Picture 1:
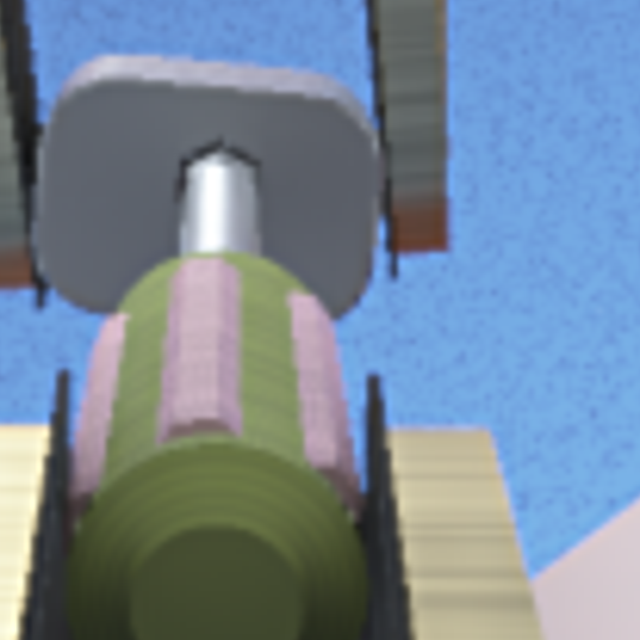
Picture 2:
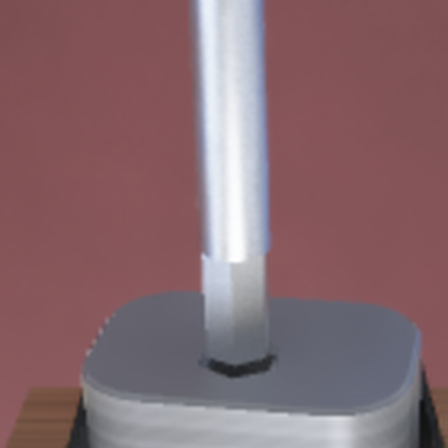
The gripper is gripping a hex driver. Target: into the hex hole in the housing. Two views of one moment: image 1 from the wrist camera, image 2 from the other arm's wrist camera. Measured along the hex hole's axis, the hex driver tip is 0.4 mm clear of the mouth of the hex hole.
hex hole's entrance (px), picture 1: (218, 183)
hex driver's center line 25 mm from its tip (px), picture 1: (220, 232)
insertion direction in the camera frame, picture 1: [0.00, -0.25, 0.97]
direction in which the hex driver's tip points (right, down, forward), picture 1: [0.01, -0.25, 0.97]
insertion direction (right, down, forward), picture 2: [0.03, 0.86, 0.51]
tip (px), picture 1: (220, 184)
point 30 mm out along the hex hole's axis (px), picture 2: (228, 14)
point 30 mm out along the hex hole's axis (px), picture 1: (218, 241)
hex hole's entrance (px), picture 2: (240, 356)
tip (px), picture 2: (238, 352)
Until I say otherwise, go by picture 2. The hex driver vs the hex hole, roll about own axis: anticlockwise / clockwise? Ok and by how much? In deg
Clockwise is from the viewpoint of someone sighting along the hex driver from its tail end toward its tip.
5° anticlockwise
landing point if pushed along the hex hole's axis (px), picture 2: (238, 356)
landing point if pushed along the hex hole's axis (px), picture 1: (220, 183)
